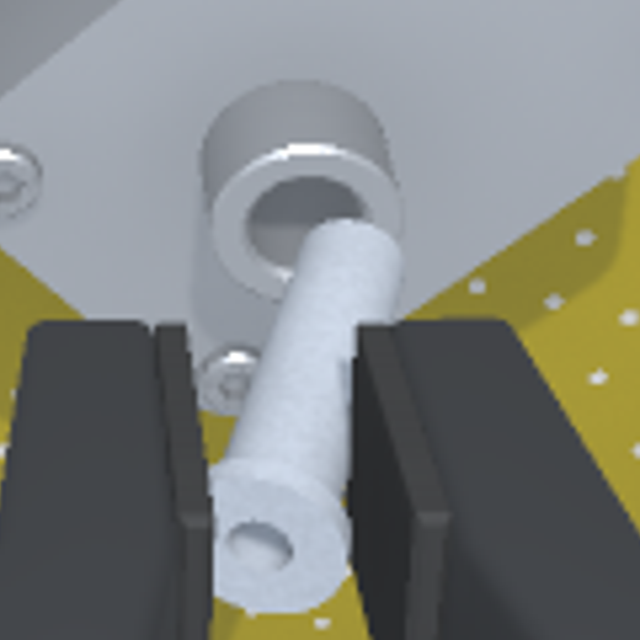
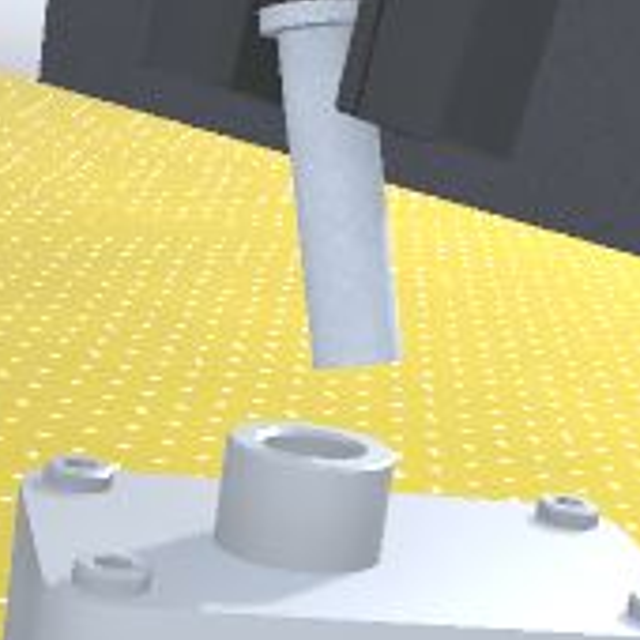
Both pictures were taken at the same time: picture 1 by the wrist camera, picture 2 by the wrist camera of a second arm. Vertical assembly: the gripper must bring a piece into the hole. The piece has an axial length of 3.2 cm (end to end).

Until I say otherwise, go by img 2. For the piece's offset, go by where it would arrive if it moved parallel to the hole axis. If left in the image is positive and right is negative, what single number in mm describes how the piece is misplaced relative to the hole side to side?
-3.2 mm
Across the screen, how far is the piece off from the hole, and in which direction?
3.2 mm to the right
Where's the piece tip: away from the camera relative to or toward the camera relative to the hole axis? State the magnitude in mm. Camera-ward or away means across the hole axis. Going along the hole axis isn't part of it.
Away, 0.7 mm
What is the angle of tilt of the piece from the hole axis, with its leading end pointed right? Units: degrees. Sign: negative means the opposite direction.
14
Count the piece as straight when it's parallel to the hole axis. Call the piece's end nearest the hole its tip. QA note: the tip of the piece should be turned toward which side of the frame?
Left
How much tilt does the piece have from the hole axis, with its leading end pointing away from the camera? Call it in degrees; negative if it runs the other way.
-11
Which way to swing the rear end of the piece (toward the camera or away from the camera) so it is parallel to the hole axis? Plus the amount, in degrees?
Toward, 11°
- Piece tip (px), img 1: [351, 265]
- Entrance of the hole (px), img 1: [306, 229]
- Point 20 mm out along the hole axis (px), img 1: [338, 395]
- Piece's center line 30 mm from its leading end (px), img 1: [267, 523]
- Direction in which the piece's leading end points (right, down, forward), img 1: [0.31, -0.49, 0.82]
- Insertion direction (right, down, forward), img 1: [0.01, -0.54, 0.84]
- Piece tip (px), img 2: [358, 365]
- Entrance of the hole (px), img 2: [312, 442]
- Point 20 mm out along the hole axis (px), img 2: [342, 227]
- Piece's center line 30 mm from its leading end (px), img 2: [322, 32]
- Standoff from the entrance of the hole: 7.7 mm
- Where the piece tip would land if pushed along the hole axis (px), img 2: [346, 445]
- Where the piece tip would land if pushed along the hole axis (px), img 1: [338, 206]
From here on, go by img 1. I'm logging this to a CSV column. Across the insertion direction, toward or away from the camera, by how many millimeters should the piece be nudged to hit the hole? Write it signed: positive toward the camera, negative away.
-1.6
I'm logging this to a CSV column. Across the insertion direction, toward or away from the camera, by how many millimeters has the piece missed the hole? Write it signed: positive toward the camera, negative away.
1.6
